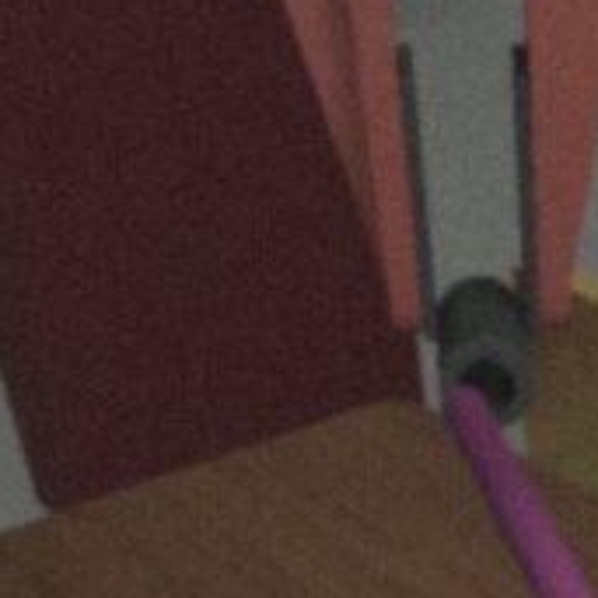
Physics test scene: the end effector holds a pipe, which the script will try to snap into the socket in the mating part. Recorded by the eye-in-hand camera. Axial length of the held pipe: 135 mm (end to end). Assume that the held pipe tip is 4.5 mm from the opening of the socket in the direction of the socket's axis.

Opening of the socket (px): x=487, y=386
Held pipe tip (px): x=462, y=407
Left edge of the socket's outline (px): x=458, y=386
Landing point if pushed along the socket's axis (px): x=462, y=393

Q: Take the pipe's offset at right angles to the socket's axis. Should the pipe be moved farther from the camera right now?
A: No
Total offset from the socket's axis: 3.8 mm
